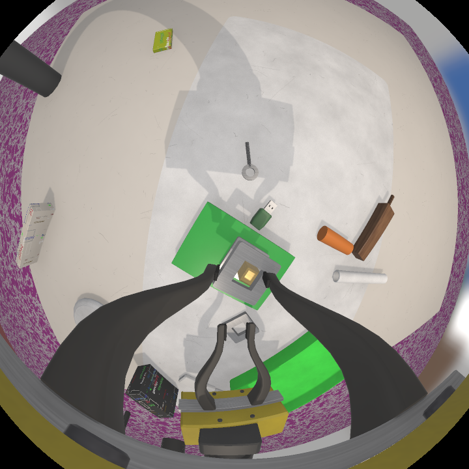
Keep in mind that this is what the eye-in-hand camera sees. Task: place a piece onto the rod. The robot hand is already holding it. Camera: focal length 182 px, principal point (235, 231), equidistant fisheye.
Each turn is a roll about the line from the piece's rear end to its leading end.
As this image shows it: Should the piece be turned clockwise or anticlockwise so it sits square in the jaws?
anticlockwise
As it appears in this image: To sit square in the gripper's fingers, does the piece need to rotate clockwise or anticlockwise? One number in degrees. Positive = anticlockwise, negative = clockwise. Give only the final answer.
+24
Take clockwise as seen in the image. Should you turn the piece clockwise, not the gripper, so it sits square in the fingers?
no
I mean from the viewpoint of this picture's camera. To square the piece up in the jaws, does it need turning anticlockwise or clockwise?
anticlockwise
